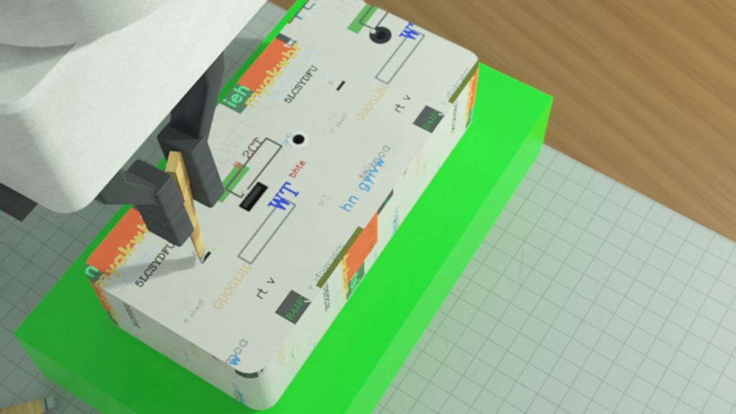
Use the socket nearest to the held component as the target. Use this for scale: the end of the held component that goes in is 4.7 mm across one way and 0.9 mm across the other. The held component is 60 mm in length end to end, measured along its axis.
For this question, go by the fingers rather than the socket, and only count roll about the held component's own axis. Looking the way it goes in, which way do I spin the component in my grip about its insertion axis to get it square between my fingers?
Clockwise

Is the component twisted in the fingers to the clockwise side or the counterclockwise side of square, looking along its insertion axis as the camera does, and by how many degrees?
the counterclockwise side, 26 degrees

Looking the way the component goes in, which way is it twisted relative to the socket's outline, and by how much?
Counterclockwise, 26°

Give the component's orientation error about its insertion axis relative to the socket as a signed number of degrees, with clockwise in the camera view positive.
-26°

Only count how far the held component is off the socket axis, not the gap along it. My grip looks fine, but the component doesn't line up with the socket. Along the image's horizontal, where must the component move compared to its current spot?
To the right of it.

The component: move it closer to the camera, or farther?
Farther

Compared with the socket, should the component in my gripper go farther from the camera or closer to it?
It should go farther from the camera.

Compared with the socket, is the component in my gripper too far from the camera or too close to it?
It's too close to the camera.
